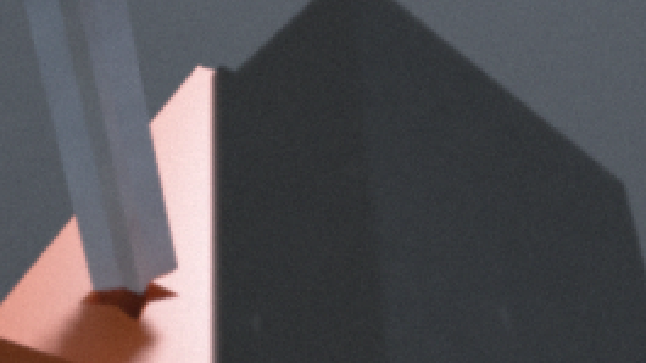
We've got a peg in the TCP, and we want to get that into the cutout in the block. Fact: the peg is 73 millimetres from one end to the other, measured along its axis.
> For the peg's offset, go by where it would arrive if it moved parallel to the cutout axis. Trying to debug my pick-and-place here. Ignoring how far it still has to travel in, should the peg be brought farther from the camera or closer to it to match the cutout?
Farther

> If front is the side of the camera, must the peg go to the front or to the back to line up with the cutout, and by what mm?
To the back, 1 mm.

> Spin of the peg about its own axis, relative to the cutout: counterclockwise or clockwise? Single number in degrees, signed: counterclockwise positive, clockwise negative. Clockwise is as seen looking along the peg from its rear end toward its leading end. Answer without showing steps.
-2

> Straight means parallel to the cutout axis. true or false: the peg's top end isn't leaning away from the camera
false

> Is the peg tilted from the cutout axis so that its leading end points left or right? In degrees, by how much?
16° right
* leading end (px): (134, 278)
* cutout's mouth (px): (126, 288)
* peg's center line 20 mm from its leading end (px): (100, 121)
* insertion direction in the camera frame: [-0.11, 0.72, 0.68]
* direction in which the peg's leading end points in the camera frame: [0.16, 0.80, 0.58]
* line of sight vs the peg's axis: 62°
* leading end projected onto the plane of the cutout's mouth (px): (132, 296)
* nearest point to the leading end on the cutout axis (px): (128, 270)
